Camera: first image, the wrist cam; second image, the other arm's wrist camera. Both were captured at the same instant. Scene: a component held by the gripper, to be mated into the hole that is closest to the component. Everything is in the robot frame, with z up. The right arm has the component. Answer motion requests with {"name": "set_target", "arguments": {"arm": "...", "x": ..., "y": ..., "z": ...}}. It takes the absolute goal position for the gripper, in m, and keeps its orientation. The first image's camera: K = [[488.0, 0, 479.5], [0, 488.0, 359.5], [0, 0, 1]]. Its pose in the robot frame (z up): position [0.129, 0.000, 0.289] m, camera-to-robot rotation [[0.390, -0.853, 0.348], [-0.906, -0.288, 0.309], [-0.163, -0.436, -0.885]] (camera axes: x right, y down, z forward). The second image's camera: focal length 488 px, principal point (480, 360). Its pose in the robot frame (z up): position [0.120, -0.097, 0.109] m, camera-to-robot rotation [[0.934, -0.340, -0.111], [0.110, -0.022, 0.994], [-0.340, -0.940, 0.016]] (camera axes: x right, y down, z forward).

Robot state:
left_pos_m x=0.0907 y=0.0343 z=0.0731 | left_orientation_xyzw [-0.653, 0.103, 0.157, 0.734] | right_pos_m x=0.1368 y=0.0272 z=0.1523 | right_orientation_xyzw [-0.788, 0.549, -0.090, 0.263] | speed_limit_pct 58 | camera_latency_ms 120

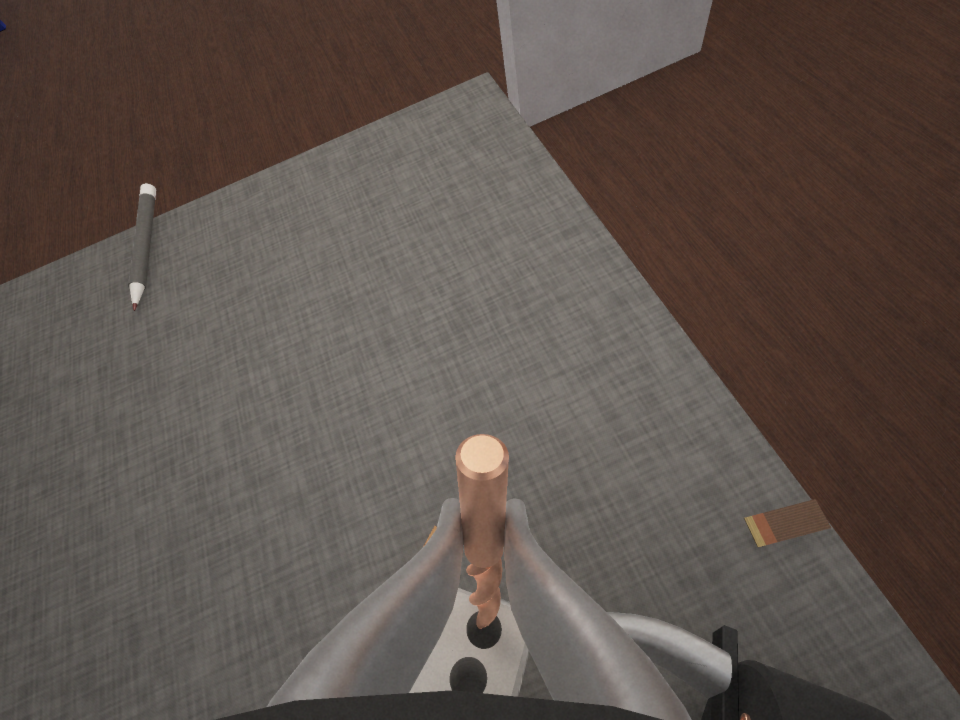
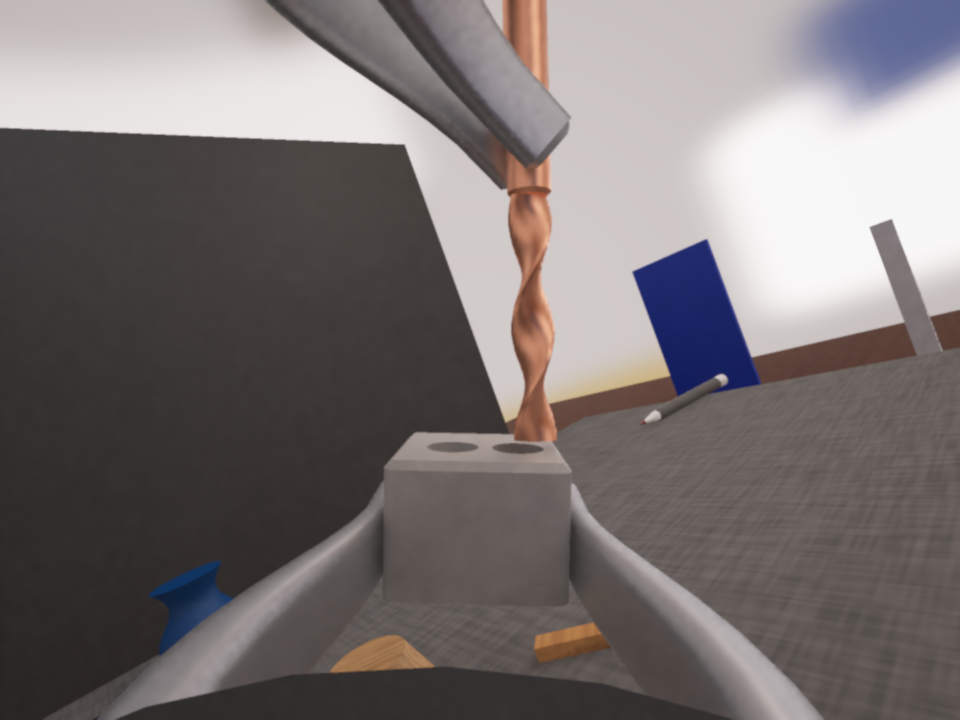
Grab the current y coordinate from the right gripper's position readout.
0.0272 m

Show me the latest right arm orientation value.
[-0.788, 0.549, -0.090, 0.263]

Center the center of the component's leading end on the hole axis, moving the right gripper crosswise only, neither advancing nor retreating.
{"name": "set_target", "arguments": {"arm": "right", "x": 0.1327, "y": 0.0256, "z": 0.1539}}
